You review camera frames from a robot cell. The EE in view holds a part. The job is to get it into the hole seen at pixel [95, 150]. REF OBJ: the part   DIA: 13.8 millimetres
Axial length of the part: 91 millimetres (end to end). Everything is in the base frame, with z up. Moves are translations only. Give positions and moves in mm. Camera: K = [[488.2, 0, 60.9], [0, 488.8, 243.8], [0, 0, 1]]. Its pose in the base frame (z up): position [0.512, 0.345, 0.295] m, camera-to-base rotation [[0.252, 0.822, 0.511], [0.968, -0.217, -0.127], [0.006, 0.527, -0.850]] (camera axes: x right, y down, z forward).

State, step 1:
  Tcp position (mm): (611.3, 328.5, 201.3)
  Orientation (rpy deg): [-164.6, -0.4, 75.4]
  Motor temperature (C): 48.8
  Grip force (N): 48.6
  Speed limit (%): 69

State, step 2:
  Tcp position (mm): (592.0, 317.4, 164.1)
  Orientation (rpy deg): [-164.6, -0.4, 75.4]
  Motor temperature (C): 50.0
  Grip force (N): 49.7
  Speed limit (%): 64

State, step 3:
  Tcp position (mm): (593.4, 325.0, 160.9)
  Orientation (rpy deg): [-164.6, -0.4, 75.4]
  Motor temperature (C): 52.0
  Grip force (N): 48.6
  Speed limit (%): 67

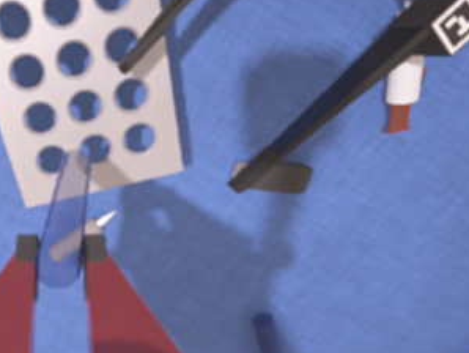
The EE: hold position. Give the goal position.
(593.4, 325.0, 160.9)
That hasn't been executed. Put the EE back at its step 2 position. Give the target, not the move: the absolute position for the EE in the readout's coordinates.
(592.0, 317.4, 164.1)
